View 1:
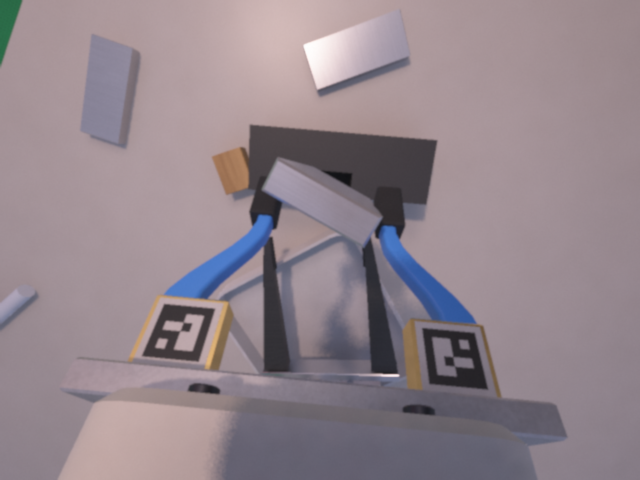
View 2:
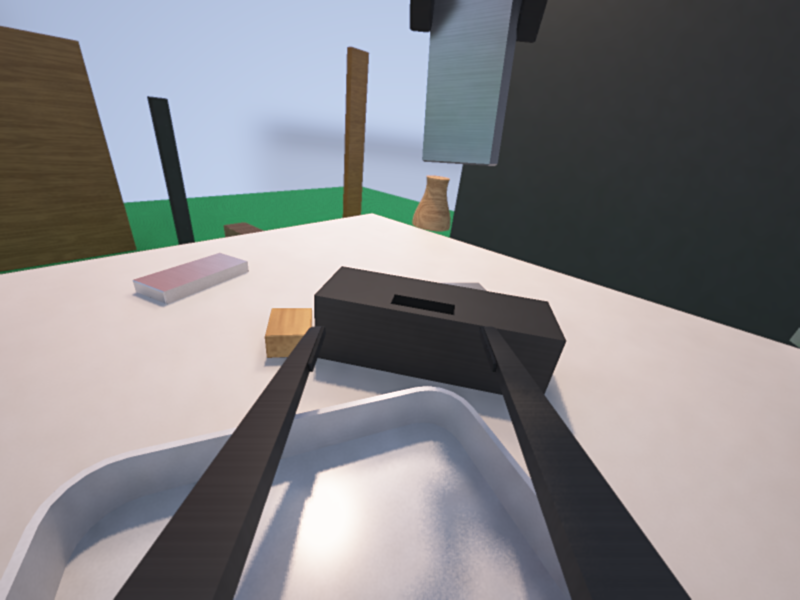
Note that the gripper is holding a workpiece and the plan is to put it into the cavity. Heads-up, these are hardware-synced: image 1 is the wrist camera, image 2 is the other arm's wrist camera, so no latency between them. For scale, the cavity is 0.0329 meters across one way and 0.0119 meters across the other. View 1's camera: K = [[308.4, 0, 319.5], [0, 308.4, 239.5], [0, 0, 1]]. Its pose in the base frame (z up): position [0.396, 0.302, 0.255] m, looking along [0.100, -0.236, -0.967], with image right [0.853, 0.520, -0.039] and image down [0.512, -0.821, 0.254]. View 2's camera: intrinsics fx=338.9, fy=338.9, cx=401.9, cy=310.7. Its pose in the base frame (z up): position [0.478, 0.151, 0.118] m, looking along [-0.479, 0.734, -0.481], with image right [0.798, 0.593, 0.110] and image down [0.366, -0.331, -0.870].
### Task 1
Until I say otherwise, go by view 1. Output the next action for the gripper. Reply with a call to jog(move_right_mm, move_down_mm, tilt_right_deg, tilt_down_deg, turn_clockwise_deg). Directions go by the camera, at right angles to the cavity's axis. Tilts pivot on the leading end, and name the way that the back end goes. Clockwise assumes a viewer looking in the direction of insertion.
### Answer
jog(-5.3, -1.1, 4, 3, -24)

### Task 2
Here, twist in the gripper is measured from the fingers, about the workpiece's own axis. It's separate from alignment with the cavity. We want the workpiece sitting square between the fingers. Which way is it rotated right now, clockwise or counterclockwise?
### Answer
Right now it's rotated clockwise, by 24°.
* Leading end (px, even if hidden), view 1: (336, 191)
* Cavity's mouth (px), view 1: (327, 179)
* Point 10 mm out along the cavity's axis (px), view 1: (327, 180)
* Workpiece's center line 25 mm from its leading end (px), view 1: (333, 194)
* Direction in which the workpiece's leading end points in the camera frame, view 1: [0.11, -0.20, 0.97]
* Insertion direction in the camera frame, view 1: [0.04, -0.25, 0.97]
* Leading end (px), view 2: (458, 163)
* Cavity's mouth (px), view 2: (423, 304)
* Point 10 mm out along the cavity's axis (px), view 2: (426, 287)
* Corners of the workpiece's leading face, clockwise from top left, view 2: (424, 161), (433, 161), (495, 165), (488, 165)
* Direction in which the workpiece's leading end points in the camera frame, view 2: [-0.04, 0.90, 0.43]
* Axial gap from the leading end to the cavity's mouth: 69 mm
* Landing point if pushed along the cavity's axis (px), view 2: (433, 306)
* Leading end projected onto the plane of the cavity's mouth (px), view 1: (335, 181)

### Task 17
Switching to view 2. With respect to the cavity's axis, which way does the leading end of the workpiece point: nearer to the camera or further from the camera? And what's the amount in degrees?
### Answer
3° nearer

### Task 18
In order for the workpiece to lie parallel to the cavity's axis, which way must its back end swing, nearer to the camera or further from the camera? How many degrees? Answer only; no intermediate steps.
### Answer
3° nearer

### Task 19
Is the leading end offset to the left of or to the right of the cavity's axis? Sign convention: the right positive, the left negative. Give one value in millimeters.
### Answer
+5

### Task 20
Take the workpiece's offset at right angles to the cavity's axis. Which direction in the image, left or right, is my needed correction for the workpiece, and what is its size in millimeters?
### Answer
Left, 5 mm
